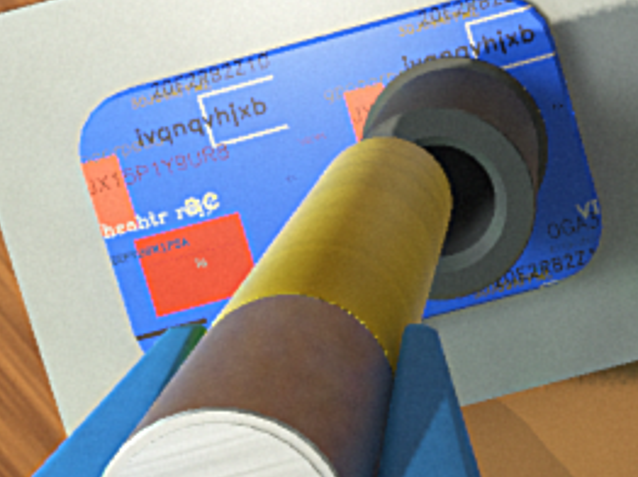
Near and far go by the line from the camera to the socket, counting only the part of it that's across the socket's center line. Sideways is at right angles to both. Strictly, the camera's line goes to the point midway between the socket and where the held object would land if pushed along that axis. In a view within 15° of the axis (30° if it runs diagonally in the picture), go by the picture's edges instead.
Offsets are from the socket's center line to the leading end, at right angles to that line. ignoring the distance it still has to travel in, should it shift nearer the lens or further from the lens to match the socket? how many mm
further from the lens, 6 mm
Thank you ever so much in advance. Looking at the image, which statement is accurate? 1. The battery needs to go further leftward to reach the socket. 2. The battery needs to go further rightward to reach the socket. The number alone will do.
2
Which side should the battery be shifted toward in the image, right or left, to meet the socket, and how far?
Right, 7 mm
